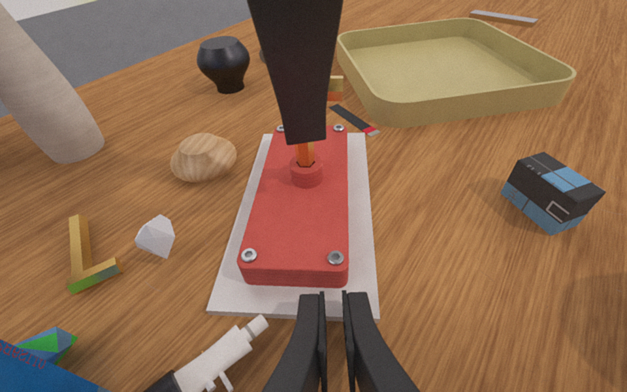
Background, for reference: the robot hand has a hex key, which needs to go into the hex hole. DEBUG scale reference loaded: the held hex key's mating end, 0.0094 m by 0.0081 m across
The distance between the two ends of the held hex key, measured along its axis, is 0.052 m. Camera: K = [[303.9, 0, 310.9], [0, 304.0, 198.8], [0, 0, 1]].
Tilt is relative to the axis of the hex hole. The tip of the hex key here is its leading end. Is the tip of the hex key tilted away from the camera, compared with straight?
Yes

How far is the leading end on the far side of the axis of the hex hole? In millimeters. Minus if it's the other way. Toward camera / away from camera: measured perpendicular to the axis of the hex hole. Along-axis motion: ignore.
0.0

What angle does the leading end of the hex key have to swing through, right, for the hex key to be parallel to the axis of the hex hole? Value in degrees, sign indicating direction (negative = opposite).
0

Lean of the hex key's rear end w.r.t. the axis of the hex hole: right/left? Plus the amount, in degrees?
0°
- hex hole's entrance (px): (305, 162)
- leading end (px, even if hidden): (305, 160)
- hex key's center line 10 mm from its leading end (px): (304, 148)
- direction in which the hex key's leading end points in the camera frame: [0.04, 0.47, 0.88]
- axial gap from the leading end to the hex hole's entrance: 1.2 mm
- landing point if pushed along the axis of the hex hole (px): (305, 162)
